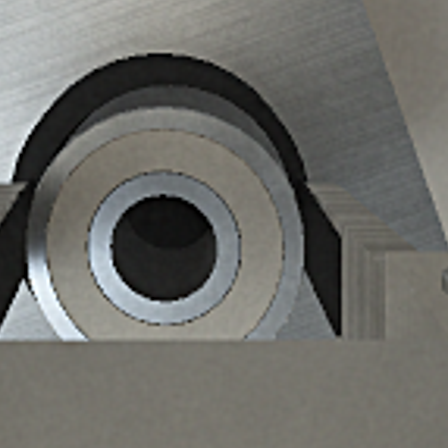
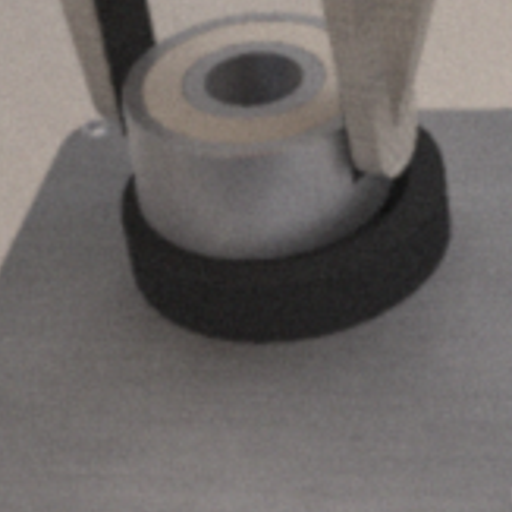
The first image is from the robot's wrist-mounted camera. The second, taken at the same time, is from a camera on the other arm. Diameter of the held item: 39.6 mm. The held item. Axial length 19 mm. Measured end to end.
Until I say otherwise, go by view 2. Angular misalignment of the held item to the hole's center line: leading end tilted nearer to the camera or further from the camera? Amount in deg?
1 degree further
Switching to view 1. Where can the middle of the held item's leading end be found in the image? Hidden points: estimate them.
[169, 204]
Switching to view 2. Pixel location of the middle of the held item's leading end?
[265, 179]
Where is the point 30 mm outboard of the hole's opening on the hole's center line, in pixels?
[253, 14]
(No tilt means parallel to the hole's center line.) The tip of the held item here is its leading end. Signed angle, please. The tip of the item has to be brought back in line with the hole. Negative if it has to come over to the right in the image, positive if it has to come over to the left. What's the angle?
-3°
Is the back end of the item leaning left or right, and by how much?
Right, 3°
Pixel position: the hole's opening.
[281, 181]
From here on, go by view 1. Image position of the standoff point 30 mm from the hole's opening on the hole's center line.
[157, 293]
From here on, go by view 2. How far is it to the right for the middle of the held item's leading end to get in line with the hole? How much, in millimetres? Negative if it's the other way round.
2.5
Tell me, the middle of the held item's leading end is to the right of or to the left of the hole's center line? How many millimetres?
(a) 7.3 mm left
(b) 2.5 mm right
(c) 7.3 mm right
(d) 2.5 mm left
d
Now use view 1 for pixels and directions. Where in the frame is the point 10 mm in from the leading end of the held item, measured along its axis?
[166, 226]
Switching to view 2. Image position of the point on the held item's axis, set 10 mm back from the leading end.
[259, 126]
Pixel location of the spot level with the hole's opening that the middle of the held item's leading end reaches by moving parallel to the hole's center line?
[266, 186]
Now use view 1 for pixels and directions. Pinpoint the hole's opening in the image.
[159, 213]
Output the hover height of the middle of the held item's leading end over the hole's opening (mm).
1.2
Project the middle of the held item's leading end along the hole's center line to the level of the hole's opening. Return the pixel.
[169, 202]
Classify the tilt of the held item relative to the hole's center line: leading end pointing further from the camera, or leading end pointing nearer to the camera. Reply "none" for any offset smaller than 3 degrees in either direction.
none
